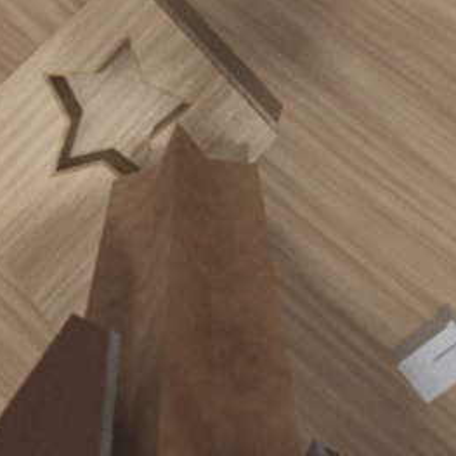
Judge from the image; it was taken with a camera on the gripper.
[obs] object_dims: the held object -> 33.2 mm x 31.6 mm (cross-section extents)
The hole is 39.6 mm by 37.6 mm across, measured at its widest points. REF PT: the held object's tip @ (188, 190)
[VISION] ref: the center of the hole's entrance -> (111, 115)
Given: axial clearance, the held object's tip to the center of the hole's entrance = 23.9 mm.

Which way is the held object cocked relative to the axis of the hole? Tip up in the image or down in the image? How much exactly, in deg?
up, 22 degrees

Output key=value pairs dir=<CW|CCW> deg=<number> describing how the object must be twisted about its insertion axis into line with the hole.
dir=CW deg=18

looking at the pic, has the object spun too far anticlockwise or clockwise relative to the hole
anticlockwise

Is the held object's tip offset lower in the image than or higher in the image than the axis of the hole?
lower
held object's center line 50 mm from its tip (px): (183, 396)
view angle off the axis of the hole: 10 degrees
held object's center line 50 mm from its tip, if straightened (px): (182, 263)
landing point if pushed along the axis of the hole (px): (190, 169)
